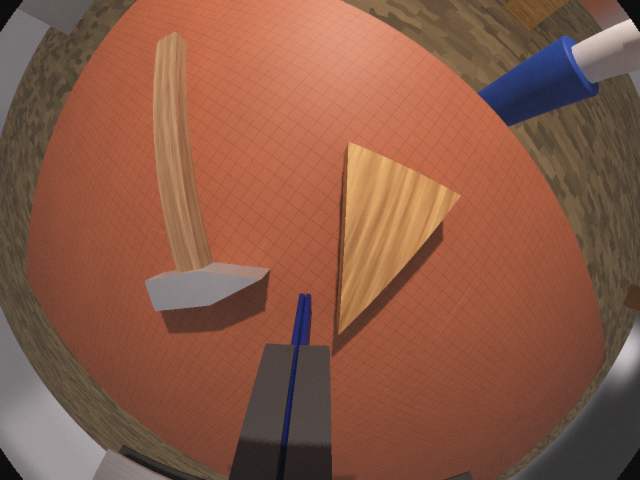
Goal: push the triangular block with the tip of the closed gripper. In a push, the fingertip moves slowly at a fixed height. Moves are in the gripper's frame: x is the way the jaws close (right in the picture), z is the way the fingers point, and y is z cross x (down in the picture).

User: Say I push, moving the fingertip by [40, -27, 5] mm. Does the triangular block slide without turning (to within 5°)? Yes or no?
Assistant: No

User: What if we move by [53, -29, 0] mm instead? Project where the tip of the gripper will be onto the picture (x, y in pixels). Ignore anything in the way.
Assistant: [387, 265]

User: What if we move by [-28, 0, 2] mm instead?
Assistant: [265, 302]
